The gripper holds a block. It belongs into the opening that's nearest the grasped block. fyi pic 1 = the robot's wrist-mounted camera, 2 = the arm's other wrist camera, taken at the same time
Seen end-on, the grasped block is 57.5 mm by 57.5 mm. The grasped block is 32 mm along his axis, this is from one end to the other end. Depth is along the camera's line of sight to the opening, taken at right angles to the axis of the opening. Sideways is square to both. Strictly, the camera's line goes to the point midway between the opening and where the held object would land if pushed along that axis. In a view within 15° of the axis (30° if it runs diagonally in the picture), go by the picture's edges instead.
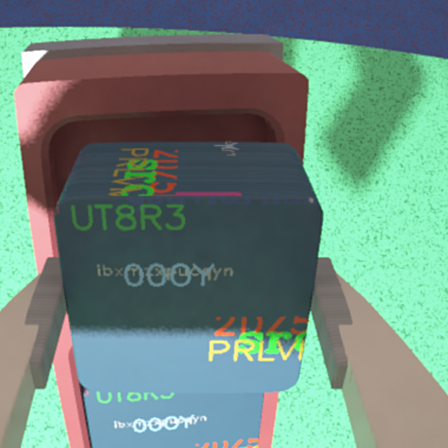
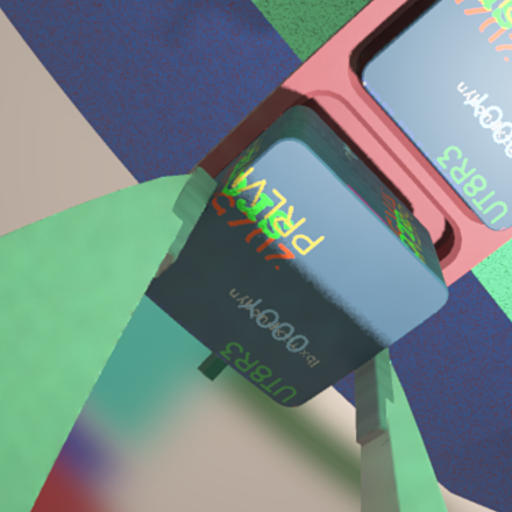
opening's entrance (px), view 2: (318, 232)
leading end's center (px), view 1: (188, 238)
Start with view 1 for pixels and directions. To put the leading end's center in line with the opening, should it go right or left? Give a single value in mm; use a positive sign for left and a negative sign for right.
5
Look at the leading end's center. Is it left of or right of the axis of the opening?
right
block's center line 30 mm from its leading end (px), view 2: (289, 289)
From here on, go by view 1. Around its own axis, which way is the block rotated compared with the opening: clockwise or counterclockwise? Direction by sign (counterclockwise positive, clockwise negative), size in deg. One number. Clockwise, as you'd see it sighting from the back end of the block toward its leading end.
0.0
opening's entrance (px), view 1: (166, 224)
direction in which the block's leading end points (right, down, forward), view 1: [0.00, -0.53, 0.85]
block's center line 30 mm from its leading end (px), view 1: (188, 304)
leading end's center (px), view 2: (298, 235)
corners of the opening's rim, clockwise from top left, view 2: (180, 217), (323, 84), (466, 244), (314, 354)
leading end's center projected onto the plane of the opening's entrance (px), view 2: (305, 221)
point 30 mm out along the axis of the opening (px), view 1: (177, 278)
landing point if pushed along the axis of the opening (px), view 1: (183, 221)
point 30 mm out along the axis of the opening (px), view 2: (299, 276)
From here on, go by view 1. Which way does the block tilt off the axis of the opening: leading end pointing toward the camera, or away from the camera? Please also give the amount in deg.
toward, 1.4°
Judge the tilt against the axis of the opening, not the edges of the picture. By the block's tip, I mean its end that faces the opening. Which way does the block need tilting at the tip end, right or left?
Left
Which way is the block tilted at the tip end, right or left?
Right
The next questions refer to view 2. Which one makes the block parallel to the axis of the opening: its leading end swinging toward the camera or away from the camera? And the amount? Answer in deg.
away, 0.3°
